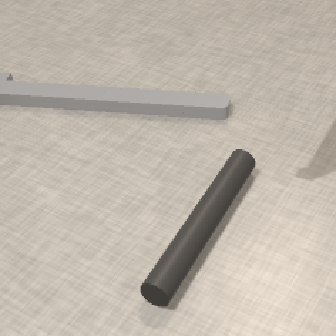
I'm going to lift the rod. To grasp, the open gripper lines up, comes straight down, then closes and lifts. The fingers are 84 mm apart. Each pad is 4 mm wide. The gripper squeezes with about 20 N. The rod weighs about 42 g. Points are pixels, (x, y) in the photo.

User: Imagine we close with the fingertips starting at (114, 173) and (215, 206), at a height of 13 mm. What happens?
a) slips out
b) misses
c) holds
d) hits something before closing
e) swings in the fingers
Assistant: d
